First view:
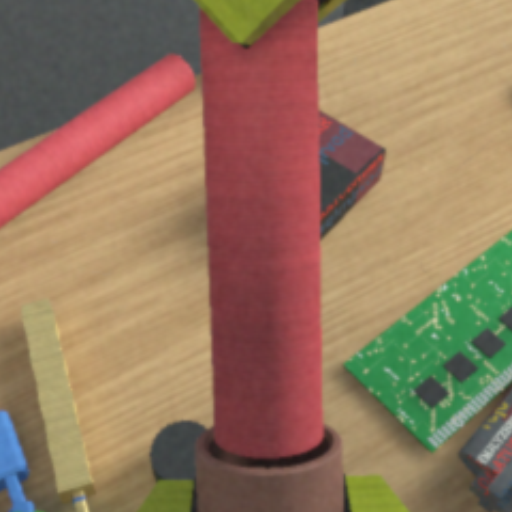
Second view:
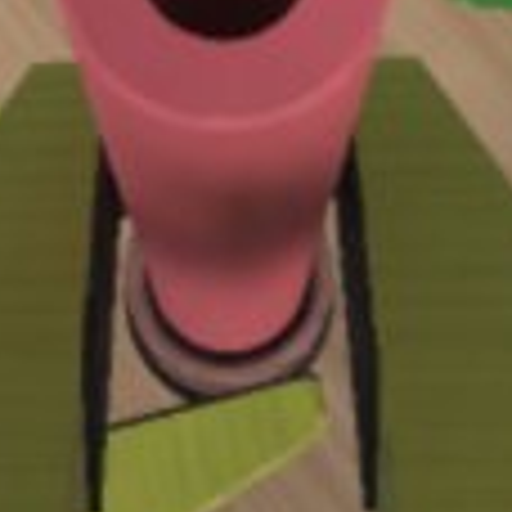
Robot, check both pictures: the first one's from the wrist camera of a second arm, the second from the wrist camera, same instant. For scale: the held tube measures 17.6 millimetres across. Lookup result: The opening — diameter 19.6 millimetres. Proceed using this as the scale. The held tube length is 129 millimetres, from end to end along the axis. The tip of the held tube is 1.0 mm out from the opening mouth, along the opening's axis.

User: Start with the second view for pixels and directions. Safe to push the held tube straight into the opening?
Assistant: Yes. It's lined up and straight, so guide it straight in.
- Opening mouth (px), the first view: [268, 440]
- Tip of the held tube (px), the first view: [268, 434]
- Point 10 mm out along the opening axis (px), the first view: [267, 381]
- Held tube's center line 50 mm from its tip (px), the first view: [261, 123]
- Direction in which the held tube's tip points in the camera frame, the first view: [0.02, 0.98, 0.17]
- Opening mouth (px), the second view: [228, 268]
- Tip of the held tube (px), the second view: [228, 267]
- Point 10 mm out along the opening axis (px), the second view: [228, 257]
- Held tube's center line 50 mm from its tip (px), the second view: [227, 198]
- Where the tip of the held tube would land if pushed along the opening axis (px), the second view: [228, 268]
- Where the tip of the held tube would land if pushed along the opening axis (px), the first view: [268, 440]

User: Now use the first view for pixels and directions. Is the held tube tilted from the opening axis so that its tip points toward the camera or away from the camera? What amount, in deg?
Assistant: 0°
